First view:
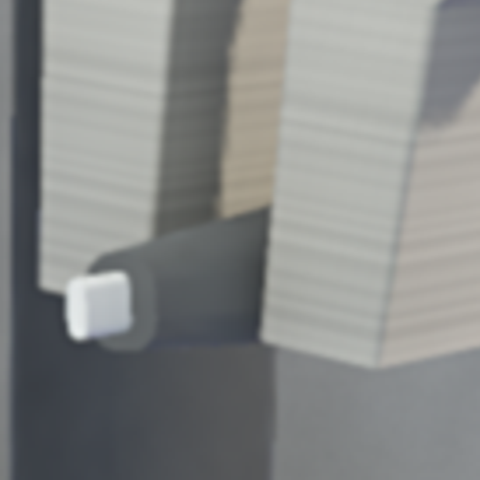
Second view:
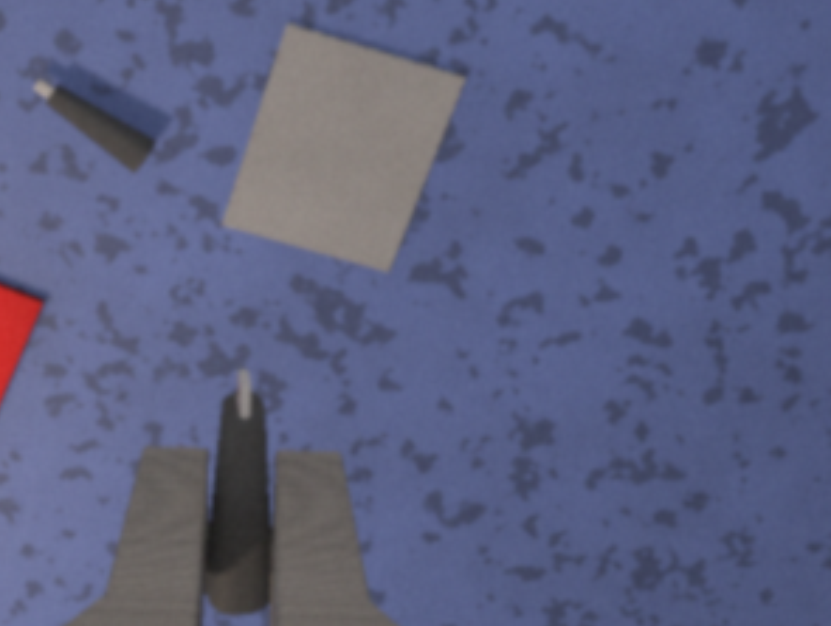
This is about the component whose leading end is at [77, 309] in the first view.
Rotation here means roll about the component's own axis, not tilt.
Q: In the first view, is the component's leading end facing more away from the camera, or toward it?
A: toward
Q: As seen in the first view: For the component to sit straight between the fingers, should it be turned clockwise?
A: yes
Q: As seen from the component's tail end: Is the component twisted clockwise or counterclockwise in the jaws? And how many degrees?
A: clockwise, 10 deg
